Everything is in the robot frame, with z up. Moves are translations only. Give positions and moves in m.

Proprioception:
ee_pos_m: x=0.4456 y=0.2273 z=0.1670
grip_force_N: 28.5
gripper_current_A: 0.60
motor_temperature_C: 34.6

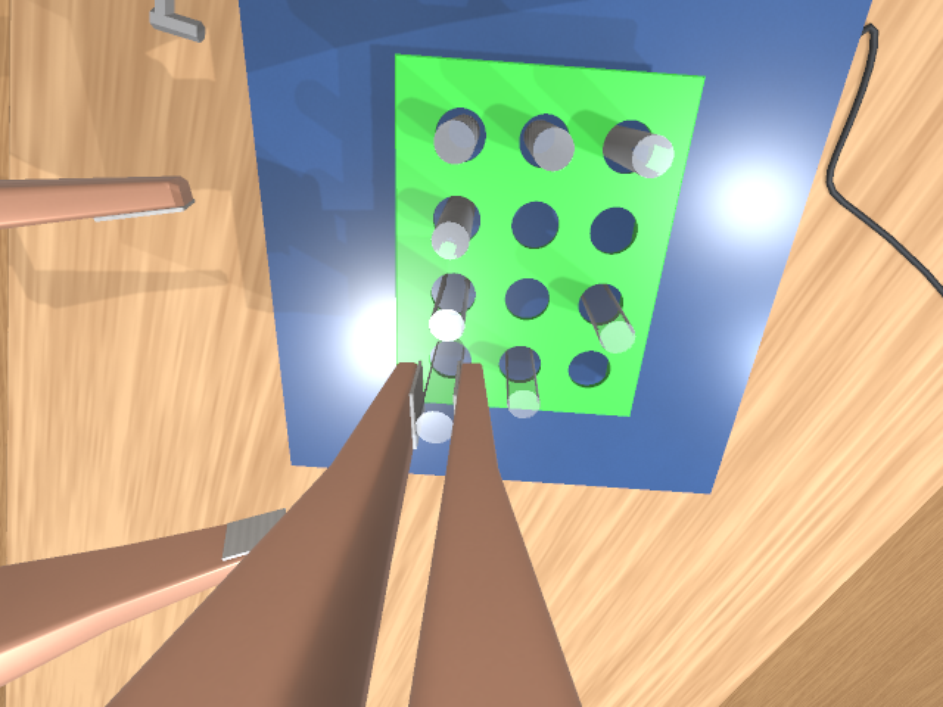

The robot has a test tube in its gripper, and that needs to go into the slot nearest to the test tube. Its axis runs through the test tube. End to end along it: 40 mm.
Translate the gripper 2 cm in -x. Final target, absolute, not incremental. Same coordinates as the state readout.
x=0.4256 y=0.2273 z=0.1670
